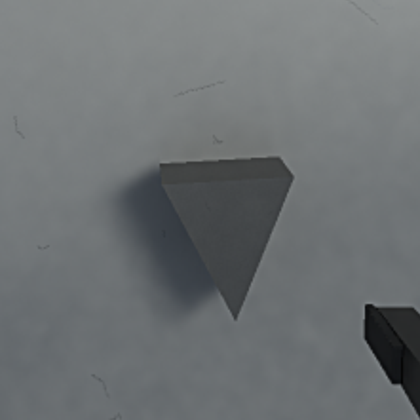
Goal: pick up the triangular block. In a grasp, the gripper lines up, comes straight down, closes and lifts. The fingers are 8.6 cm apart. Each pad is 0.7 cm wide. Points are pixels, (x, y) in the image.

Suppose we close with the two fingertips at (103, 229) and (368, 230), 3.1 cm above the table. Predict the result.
A finger catches its edge, and pushes it aside.
